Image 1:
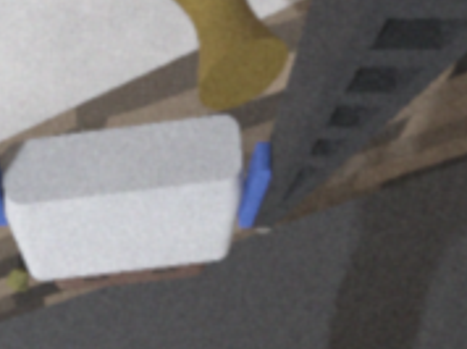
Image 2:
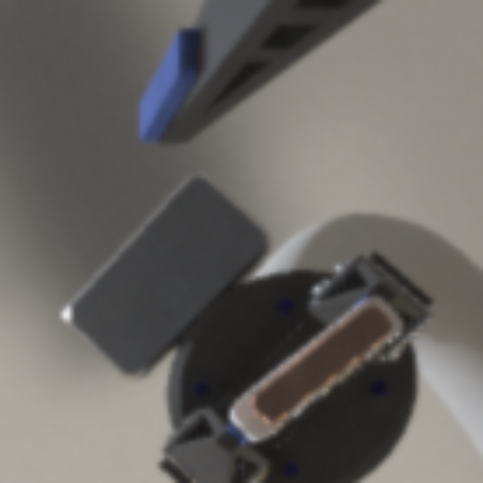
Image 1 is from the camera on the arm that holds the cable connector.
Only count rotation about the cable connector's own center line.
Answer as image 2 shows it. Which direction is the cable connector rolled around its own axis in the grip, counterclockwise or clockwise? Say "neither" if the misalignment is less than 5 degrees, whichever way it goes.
Clockwise
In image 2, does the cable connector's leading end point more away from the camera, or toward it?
Toward
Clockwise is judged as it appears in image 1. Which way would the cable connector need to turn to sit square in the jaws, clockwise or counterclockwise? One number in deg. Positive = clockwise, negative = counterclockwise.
+6
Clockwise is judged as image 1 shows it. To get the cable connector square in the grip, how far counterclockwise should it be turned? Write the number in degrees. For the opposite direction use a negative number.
-6
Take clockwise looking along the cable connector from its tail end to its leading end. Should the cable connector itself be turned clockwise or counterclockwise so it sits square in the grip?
Clockwise
